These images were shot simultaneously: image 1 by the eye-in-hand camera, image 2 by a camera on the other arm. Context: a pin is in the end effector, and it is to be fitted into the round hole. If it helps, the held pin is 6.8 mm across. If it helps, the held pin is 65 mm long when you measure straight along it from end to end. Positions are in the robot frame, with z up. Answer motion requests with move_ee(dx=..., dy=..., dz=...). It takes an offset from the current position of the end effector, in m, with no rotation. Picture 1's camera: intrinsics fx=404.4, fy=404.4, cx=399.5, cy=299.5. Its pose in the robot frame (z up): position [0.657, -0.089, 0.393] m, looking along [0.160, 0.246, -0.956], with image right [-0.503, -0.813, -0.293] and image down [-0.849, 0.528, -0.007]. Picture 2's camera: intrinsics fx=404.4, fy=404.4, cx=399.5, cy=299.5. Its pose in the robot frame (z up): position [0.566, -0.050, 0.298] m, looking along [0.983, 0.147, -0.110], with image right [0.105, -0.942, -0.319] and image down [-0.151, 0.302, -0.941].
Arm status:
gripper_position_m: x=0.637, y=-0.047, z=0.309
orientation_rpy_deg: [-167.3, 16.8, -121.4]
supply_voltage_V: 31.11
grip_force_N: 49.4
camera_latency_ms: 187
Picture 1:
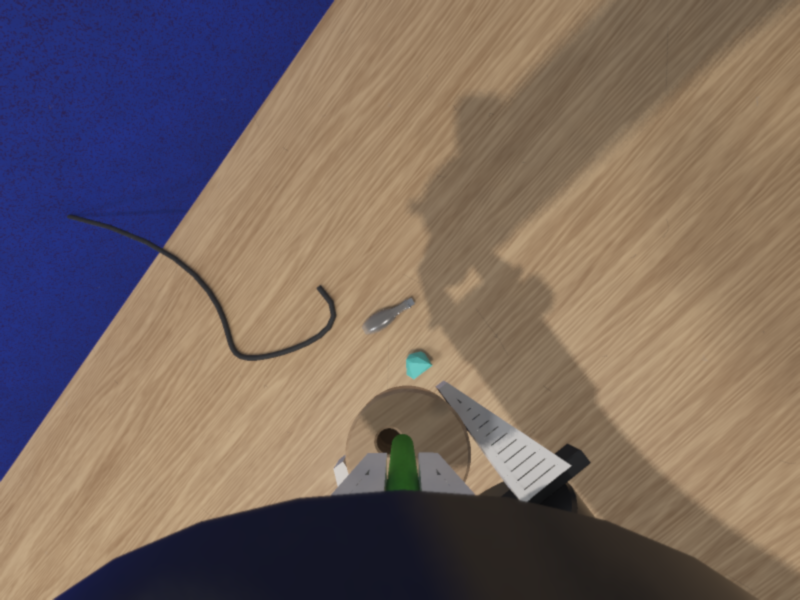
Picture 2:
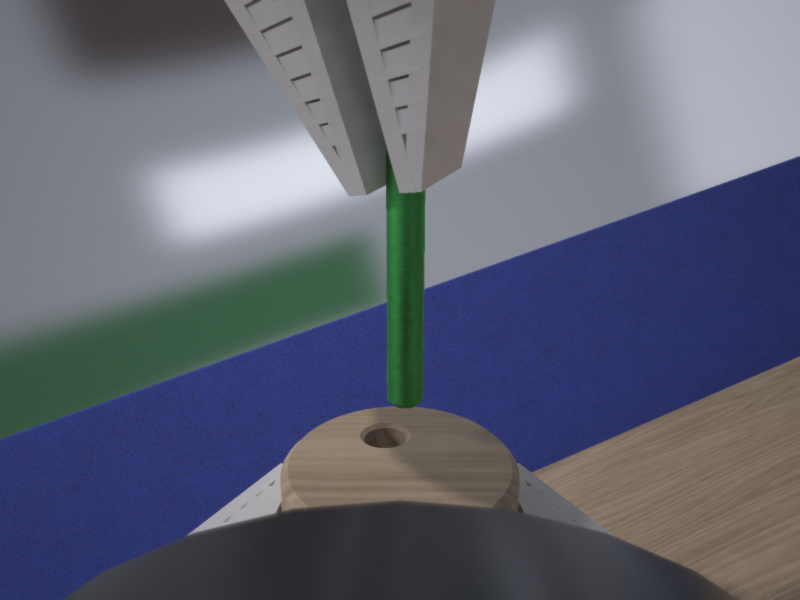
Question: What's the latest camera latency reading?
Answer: 187 ms
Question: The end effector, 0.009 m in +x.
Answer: move_ee(dx=0.009, dy=0.000, dz=0.000)
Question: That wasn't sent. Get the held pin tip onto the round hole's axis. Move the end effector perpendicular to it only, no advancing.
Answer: move_ee(dx=0.002, dy=0.004, dz=0.001)
